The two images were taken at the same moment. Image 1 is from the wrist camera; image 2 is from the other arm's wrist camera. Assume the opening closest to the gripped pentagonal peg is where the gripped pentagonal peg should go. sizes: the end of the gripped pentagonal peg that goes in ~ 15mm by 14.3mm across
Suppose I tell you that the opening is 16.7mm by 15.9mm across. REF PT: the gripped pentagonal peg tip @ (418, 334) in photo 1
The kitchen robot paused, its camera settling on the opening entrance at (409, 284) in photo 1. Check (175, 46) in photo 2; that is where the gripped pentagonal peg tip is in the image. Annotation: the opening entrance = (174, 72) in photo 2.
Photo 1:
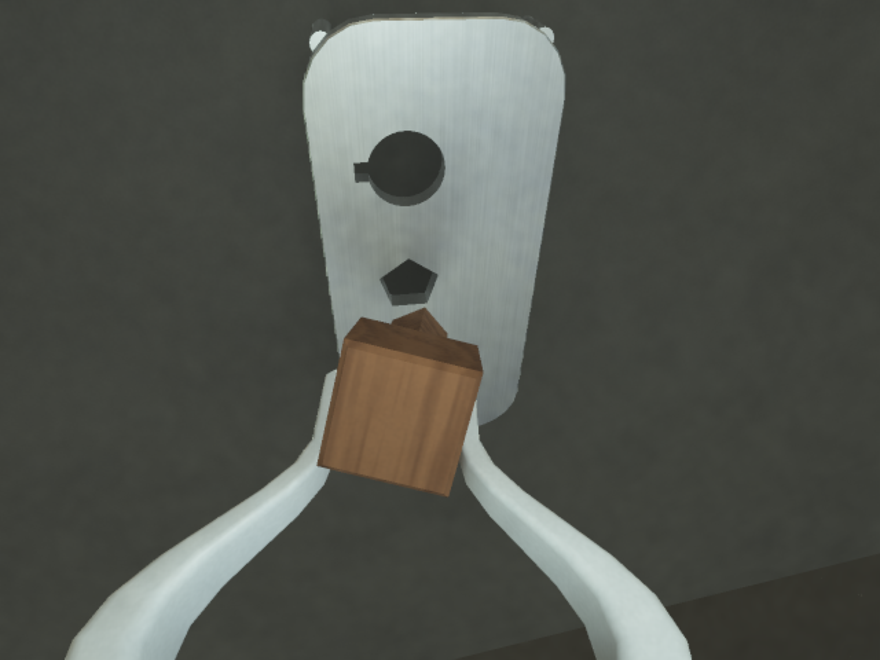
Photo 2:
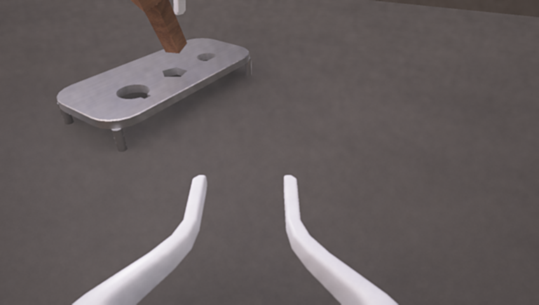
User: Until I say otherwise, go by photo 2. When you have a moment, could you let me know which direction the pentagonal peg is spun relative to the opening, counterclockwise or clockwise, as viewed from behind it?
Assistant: Clockwise

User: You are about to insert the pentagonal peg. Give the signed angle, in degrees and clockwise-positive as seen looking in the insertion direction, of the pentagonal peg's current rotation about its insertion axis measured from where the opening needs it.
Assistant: +15.0°

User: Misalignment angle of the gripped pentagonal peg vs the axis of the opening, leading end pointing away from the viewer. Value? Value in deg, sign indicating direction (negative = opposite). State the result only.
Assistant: 25.9

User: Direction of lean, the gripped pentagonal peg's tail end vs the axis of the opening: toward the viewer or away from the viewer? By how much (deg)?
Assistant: 25.9° toward

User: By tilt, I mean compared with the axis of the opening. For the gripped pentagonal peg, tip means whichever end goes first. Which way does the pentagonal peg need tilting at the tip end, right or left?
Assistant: Left

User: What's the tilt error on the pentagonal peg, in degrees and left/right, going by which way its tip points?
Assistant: 13.2° right

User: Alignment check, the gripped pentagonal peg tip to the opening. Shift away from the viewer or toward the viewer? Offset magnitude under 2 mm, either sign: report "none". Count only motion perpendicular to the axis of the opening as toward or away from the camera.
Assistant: Toward

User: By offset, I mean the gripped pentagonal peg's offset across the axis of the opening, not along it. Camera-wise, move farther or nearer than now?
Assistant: Nearer
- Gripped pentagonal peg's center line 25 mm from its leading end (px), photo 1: (412, 360)
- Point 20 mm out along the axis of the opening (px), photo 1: (417, 329)
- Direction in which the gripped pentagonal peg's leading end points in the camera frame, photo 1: [0.03, -0.22, 0.97]
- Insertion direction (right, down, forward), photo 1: [-0.15, -0.64, 0.76]
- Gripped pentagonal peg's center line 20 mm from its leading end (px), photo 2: (164, 22)
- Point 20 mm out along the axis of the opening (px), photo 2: (169, 42)
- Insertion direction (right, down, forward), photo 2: [-0.03, 0.80, 0.60]
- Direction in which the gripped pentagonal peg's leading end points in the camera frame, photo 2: [0.09, 0.42, 0.90]
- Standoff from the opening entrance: 16 mm
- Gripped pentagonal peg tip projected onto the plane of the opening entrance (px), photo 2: (178, 69)
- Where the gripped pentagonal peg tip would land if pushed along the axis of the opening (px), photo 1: (411, 298)
